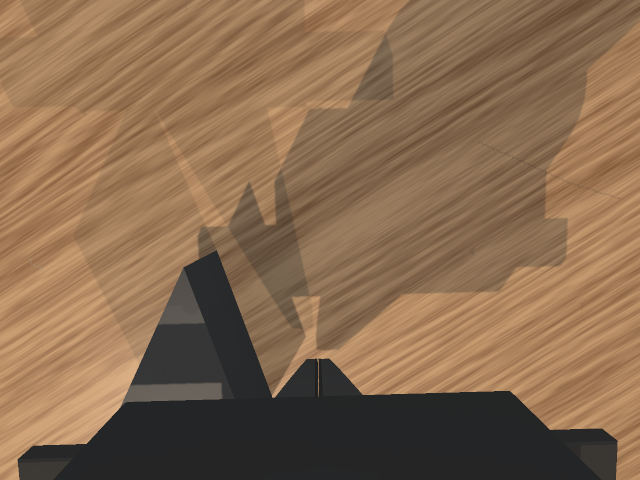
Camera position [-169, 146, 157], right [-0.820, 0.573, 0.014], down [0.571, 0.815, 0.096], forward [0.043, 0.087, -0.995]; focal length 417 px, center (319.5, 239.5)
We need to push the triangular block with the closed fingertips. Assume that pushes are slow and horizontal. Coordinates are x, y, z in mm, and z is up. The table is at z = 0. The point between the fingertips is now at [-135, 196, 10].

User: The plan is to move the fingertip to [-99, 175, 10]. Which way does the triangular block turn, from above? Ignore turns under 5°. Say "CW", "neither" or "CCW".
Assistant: CW
